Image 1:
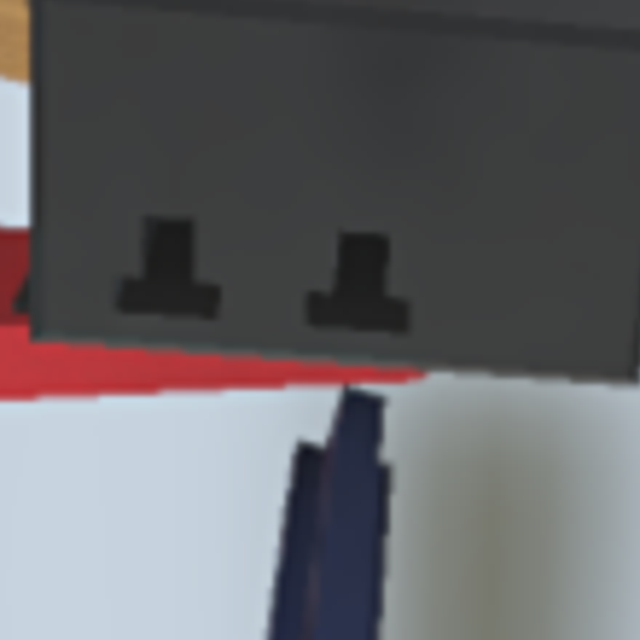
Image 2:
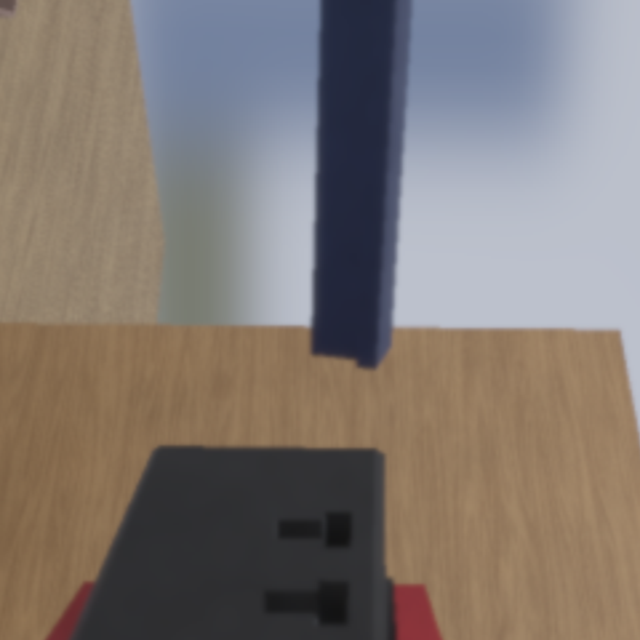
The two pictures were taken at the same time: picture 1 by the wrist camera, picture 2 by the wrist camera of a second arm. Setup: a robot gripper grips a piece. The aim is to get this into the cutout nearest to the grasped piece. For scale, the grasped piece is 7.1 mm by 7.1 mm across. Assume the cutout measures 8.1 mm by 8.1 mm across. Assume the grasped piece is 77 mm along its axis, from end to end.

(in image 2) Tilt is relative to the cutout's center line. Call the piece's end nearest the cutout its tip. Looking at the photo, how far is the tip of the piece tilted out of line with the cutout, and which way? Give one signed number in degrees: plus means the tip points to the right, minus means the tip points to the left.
-2°

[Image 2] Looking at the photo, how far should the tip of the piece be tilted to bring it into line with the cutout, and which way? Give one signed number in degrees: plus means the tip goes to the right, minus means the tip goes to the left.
2°

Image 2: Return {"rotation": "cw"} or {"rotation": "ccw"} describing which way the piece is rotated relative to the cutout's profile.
{"rotation": "cw"}

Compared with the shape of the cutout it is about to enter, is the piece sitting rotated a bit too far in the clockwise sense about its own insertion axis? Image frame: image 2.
Yes
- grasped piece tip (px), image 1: (351,431)
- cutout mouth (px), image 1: (360,282)
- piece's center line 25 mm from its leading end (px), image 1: (332,614)
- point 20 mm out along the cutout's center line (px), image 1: (349,388)
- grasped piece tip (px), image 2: (349,354)
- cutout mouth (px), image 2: (313,529)
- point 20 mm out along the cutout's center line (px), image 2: (311,347)
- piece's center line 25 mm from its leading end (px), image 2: (360,88)
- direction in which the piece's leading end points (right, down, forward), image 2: [-0.04, 0.90, 0.43]
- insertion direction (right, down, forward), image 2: [0.00, 0.90, 0.43]
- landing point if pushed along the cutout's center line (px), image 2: (348,528)
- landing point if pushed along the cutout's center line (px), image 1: (361,326)
